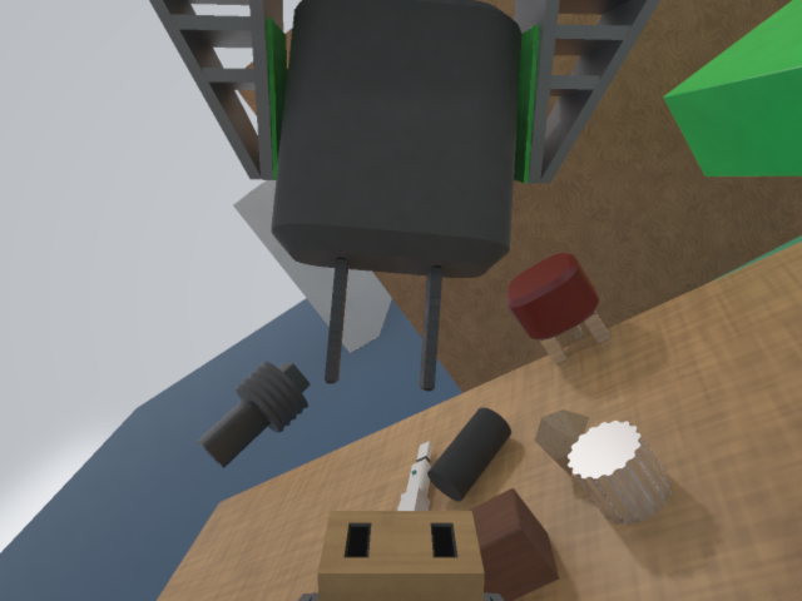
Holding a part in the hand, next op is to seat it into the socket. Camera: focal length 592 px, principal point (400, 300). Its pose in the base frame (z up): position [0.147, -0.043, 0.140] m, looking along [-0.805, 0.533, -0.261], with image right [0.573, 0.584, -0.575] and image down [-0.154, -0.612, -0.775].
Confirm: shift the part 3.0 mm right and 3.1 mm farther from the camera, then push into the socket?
No. Tilt the part's rear end 5° left and 20° closer to the camera, pivoting on its leading end. Twist it 2° clockwise, as seen from its rear end. Then make that move, and slide it straight in.

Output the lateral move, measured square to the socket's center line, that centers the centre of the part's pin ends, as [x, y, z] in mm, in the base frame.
[-0.7, 3.8, -1.9]

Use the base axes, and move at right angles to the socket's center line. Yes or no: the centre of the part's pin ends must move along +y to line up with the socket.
Yes

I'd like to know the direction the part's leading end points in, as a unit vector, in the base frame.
[-0.10, -0.72, -0.69]

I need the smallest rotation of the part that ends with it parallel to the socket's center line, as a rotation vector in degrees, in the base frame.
[15, 9, -11]
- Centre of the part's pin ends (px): (379, 386)
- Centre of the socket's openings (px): (400, 539)
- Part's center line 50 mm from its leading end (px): (407, 37)
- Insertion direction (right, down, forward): [0.00, 0.97, 0.23]
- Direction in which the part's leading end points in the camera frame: [-0.08, 0.99, -0.12]
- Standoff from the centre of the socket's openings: 25.5 mm
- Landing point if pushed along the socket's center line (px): (380, 553)
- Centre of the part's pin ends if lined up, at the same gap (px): (400, 378)
